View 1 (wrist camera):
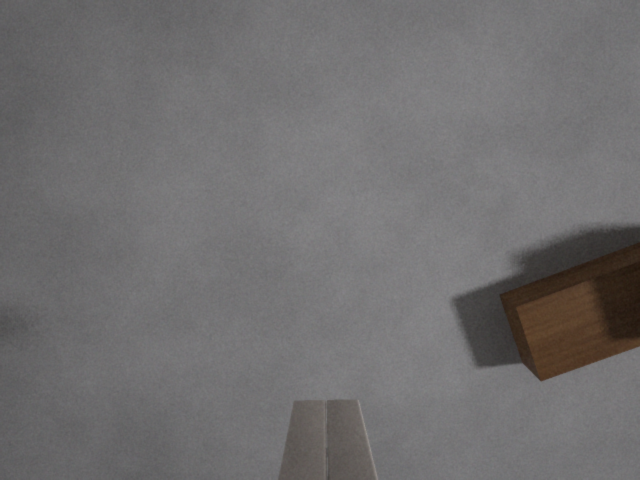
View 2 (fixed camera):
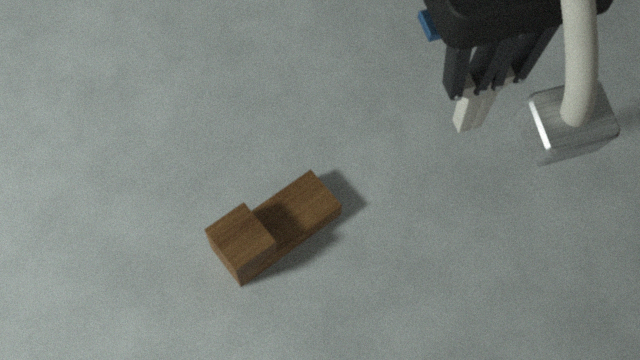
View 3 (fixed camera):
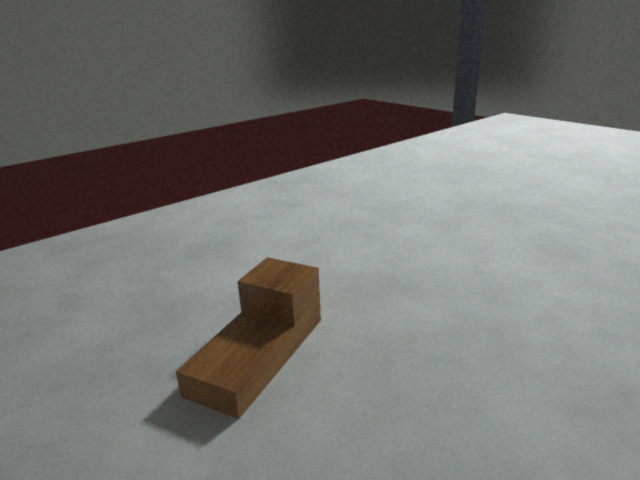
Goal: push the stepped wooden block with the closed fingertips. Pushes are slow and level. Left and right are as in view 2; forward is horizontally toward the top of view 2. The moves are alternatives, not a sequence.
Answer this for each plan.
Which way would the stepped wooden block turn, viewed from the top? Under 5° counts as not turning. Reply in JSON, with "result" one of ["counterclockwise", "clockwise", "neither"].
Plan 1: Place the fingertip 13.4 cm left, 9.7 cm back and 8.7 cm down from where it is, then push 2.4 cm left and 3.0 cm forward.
{"result": "clockwise"}
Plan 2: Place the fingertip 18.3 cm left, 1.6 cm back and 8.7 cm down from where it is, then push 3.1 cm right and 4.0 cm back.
{"result": "counterclockwise"}
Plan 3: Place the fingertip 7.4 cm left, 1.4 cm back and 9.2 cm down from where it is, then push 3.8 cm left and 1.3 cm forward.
{"result": "counterclockwise"}
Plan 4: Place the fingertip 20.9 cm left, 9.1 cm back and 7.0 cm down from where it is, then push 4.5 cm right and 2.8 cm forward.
{"result": "neither"}
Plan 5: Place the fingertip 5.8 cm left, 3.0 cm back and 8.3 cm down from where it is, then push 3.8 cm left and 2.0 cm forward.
{"result": "counterclockwise"}
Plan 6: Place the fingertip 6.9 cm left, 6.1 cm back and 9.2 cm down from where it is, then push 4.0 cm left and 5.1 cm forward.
{"result": "counterclockwise"}
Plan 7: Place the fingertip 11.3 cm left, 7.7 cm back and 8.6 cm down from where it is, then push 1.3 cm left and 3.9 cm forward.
{"result": "counterclockwise"}
